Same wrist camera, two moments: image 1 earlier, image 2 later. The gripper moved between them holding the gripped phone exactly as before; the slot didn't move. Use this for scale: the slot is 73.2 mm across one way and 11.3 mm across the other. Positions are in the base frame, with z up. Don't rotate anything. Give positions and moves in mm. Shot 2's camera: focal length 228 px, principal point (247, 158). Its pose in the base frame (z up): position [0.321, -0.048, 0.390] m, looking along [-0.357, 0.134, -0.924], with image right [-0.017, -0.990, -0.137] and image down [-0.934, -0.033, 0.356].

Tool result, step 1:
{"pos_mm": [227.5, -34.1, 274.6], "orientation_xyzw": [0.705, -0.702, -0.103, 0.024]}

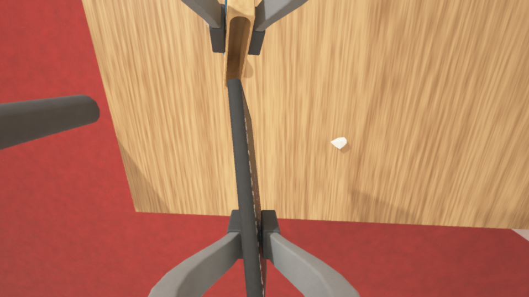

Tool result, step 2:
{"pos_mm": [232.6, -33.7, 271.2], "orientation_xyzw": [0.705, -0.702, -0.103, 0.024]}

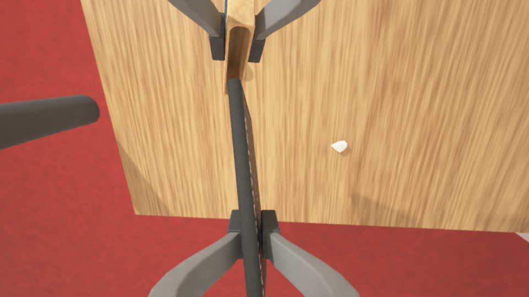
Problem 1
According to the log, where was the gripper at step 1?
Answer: [227.5, -34.1, 274.6]
